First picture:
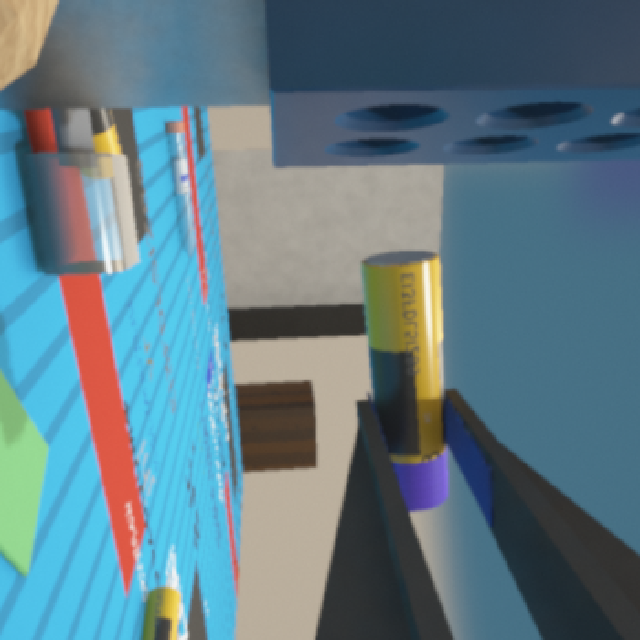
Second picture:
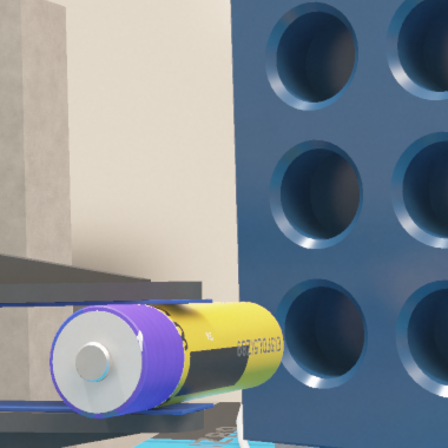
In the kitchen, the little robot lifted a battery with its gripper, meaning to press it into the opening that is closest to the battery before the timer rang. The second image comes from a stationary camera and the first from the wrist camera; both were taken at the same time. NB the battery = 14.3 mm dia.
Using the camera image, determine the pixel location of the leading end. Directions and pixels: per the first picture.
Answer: (399, 257)
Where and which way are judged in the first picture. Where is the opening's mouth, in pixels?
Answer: (391, 119)
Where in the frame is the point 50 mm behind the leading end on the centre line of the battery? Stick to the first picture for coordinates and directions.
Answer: (414, 495)
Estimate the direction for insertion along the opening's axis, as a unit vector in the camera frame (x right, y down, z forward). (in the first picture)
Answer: [-0.04, -0.97, -0.22]
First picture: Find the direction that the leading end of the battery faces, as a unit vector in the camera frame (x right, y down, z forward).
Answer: [-0.10, -0.90, -0.42]
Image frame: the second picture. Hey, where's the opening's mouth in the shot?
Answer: (319, 333)
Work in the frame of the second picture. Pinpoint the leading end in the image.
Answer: (244, 344)
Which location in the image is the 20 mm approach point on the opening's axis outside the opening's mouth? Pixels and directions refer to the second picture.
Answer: (260, 346)
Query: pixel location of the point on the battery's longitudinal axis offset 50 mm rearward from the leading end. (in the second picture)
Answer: (96, 361)
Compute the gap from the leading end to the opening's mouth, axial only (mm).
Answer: 23.5 mm
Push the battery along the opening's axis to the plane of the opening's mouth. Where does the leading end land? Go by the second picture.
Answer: (315, 329)
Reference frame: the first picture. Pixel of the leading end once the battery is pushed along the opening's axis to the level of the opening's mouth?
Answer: (396, 117)
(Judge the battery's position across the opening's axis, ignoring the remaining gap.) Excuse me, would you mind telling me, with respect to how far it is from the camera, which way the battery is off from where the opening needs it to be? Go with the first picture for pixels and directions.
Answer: Too near the camera
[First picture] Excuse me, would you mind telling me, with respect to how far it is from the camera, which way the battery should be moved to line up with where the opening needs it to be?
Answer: Farther from the camera
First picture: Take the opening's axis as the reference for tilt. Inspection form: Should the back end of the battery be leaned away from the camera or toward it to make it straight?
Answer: The back end should be leaned 12° toward the camera.
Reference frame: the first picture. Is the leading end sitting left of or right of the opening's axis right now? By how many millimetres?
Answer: Right, 0.8 mm
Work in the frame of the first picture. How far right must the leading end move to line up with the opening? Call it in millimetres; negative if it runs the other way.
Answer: -0.8
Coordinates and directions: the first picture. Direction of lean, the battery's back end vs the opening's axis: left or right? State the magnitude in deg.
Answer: Right, 3°
